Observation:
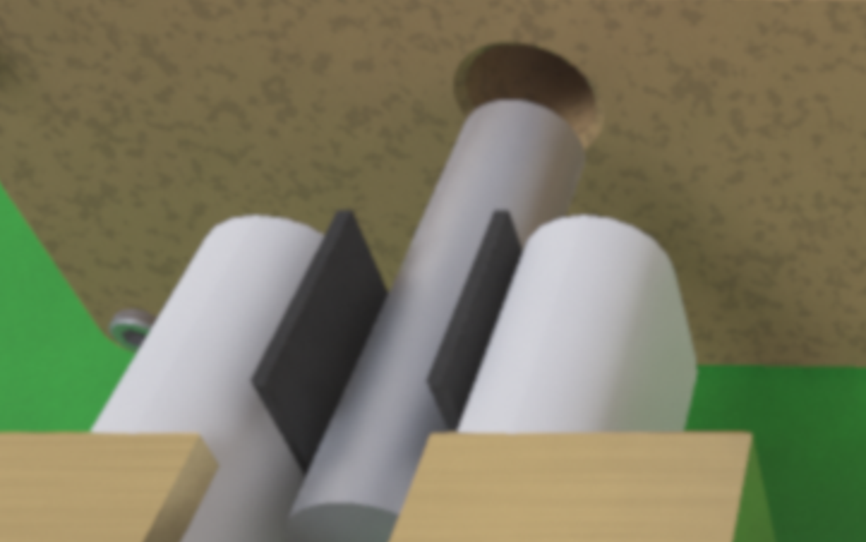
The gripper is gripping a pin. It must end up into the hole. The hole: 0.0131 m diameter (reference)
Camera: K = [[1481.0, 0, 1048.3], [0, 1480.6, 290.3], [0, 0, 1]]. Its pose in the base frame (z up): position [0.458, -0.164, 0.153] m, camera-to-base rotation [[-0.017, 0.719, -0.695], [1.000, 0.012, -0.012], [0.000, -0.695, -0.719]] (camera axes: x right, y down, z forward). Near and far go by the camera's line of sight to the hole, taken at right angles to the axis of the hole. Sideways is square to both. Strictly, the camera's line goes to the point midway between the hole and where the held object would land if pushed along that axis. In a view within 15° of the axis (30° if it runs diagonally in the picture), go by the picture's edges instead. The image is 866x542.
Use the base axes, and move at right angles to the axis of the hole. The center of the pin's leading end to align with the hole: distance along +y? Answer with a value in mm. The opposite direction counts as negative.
-1.4
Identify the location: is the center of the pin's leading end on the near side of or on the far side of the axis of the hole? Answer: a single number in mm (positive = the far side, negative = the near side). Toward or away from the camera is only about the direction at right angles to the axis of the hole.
-0.7
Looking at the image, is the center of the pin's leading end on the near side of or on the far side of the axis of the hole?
near side
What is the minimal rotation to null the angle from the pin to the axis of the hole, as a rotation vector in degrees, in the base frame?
[0, 1, -1]
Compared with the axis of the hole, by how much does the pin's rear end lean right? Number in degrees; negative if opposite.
0
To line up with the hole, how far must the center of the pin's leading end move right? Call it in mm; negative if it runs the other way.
-1.2
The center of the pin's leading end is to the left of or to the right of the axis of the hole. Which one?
right
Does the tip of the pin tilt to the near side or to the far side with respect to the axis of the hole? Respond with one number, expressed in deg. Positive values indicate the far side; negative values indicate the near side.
2
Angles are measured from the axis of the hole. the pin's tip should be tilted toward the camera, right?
yes
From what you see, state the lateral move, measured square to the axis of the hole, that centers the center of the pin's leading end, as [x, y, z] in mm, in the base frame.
[0.0, -1.4, 0.0]
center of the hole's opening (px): (529, 101)
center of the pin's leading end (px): (524, 147)
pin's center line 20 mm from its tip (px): (468, 289)
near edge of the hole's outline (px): (547, 57)
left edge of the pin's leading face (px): (465, 124)
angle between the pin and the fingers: 0°
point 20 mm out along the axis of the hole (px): (472, 237)
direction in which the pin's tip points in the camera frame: [0.00, -0.70, 0.71]
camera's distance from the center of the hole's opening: 16.2 cm
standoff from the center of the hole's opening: 7.2 mm
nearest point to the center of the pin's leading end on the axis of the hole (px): (510, 147)
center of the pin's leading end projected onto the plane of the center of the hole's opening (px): (542, 101)
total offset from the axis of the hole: 1.4 mm
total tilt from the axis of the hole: 2°
